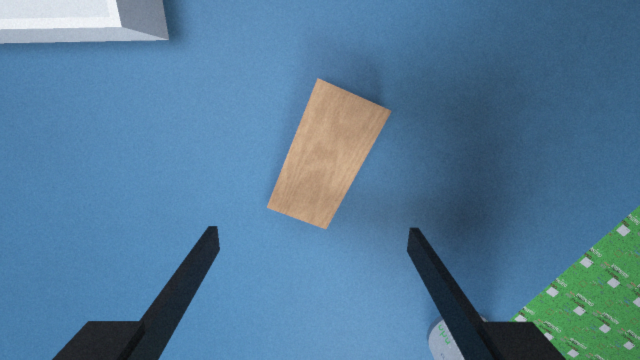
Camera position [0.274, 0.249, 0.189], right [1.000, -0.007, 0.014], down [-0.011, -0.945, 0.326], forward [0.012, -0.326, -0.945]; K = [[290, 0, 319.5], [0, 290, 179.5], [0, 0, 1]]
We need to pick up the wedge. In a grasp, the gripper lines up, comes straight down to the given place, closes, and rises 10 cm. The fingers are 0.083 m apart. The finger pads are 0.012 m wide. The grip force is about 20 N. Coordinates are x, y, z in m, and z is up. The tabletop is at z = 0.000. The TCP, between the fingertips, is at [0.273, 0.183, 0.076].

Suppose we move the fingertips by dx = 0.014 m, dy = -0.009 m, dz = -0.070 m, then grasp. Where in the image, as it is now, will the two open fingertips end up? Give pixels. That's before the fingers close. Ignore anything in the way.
[273, 195] and [395, 196]

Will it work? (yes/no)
no
